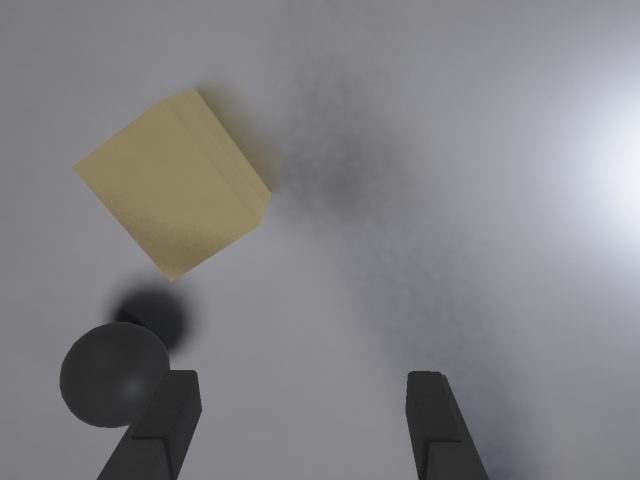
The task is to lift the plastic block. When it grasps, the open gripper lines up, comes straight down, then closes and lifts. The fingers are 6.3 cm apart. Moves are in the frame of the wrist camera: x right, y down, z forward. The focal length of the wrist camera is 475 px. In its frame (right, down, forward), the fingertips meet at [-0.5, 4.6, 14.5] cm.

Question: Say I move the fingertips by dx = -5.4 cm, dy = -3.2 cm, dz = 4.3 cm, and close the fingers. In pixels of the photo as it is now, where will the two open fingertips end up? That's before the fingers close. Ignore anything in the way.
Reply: [91, 276] and [249, 276]

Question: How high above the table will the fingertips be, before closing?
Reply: 5.0 cm

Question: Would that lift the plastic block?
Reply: No

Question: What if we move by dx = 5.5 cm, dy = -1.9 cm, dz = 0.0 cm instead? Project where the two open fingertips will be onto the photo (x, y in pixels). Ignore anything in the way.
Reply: [378, 329] and [586, 330]

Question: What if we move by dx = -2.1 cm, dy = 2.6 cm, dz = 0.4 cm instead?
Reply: [135, 468] and [335, 471]

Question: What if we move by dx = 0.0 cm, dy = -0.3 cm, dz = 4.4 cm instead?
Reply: [227, 349] and [386, 350]

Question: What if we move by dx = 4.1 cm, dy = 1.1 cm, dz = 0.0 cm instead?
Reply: [335, 426] and [542, 427]

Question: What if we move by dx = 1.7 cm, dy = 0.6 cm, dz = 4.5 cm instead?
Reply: [270, 369] and [427, 370]

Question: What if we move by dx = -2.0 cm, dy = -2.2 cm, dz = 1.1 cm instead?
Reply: [148, 315] and [339, 315]

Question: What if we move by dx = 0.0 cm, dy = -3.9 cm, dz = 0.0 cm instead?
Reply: [200, 265] and [406, 265]

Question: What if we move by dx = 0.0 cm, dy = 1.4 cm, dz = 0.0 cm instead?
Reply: [200, 437] and [406, 440]
